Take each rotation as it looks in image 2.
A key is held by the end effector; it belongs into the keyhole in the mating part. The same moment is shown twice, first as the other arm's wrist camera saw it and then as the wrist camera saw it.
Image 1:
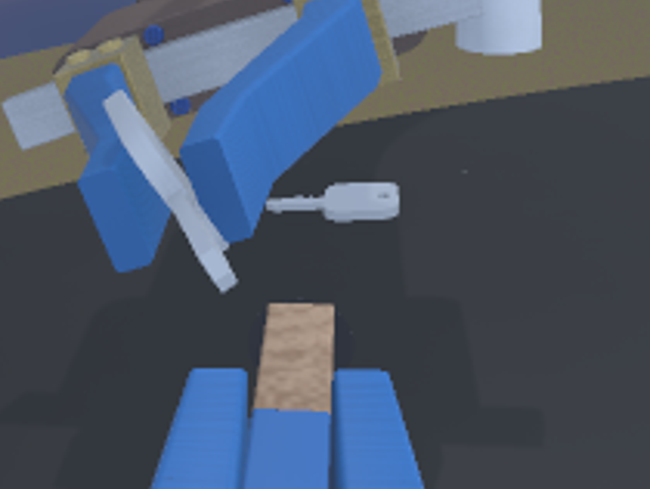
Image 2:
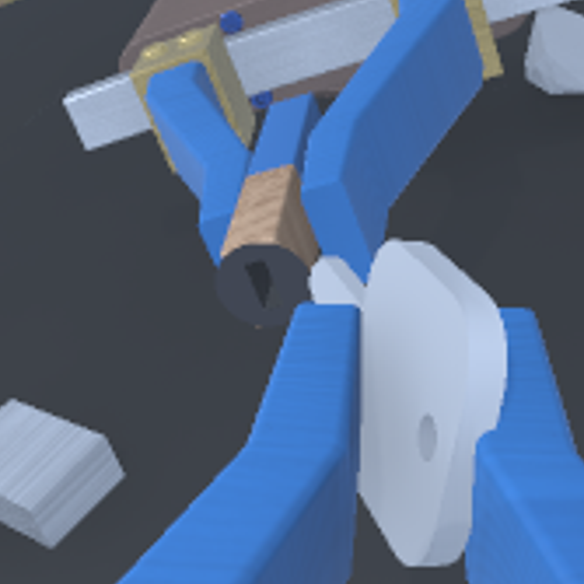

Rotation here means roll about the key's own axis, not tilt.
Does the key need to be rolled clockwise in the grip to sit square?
No
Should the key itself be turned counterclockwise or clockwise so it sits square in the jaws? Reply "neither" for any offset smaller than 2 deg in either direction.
Counterclockwise
